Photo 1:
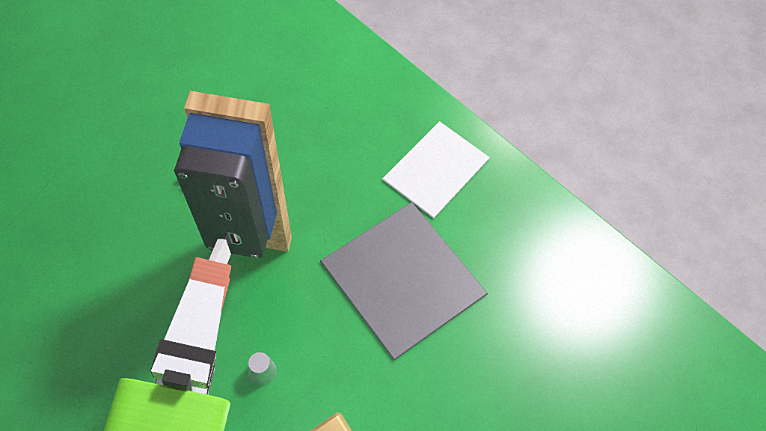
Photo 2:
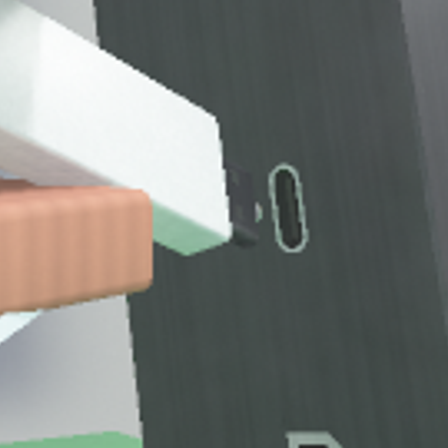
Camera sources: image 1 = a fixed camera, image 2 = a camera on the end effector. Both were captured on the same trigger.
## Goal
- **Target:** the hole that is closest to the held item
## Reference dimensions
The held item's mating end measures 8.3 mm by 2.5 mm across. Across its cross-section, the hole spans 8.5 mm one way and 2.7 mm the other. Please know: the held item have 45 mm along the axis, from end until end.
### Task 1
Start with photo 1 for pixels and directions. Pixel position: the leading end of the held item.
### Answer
(227, 237)

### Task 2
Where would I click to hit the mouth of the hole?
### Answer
(228, 216)

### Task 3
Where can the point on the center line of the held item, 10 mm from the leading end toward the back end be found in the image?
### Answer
(222, 250)

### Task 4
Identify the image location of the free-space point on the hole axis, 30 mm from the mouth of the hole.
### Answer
(214, 261)

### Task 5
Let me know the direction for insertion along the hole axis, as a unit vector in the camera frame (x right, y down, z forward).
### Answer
[0.17, -0.88, 0.45]

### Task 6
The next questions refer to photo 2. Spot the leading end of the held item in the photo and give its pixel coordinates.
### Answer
(246, 209)

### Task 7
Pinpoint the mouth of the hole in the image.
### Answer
(288, 208)

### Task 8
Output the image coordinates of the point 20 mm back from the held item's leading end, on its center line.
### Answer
(114, 139)

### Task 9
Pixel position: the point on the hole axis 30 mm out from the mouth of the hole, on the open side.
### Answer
(108, 210)

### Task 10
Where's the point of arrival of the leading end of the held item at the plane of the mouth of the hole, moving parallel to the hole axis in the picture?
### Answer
(317, 208)

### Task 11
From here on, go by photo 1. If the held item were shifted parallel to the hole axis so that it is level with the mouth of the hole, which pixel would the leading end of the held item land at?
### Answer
(233, 217)

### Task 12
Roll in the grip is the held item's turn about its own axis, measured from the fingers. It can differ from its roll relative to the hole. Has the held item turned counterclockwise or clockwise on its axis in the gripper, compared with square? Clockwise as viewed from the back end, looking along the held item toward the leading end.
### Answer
Counterclockwise

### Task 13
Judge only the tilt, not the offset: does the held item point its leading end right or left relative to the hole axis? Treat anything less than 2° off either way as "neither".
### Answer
Right

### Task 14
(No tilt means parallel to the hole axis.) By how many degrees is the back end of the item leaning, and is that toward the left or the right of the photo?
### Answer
5°, toward the left.

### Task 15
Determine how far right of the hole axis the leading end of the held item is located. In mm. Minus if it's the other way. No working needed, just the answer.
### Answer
+3.5

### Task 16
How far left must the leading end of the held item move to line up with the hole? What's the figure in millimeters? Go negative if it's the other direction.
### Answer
+3.5

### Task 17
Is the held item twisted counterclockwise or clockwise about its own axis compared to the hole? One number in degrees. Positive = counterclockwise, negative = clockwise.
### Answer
+11

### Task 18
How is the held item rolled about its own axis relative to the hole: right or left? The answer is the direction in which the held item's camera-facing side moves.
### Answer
Left

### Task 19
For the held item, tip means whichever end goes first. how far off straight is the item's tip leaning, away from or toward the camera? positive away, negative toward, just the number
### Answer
+18°

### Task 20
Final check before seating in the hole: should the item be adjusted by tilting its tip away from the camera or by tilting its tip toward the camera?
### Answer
It should be adjusted by tilting its tip 18° toward the camera.

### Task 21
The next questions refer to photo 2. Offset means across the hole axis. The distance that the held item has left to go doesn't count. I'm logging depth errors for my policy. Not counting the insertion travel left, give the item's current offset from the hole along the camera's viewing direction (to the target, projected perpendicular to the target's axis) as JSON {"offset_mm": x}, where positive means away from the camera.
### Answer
{"offset_mm": -3.5}

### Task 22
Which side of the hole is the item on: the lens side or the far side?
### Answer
the lens side
